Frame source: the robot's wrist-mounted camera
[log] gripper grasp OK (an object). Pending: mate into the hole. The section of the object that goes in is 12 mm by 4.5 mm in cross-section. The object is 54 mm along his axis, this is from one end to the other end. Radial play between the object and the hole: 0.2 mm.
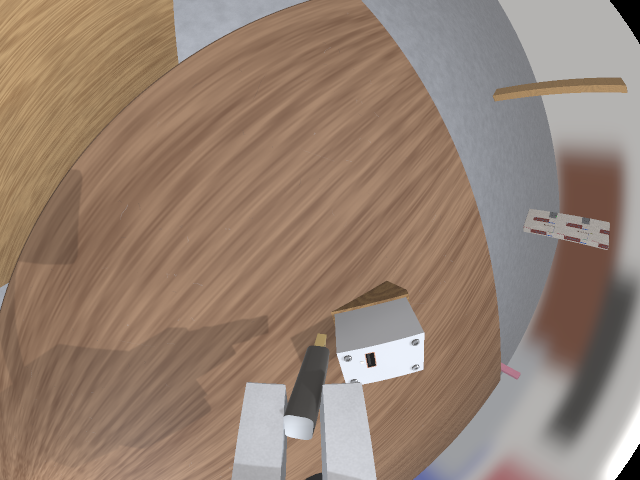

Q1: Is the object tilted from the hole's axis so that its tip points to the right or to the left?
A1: Right
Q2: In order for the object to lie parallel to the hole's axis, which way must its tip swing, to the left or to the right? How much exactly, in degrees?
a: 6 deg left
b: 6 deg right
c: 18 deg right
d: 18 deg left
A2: a
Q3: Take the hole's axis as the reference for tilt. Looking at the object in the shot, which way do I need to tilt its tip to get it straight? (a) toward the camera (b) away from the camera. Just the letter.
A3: a
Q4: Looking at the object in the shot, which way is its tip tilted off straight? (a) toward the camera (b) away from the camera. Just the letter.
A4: b
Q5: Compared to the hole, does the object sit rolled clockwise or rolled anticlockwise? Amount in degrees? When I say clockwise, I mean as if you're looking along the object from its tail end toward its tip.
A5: Clockwise, 17 deg
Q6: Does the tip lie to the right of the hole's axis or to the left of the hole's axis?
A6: Left
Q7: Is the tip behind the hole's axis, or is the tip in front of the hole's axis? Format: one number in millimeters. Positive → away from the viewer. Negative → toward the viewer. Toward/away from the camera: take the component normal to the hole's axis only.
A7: -25.8
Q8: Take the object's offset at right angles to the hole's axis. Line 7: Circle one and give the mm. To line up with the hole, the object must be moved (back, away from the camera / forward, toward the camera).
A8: Back, away from the camera, 25.8 mm
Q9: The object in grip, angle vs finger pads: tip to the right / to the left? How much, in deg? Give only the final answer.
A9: Right, 11 deg
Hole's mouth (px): (370, 360)
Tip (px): (321, 343)
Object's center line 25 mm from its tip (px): (313, 375)
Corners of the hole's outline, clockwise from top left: (365, 354), (373, 352), (376, 365), (368, 367)
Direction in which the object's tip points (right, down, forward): [0.20, -0.18, 0.96]
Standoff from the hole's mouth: 7.9 mm
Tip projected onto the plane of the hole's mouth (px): (321, 333)
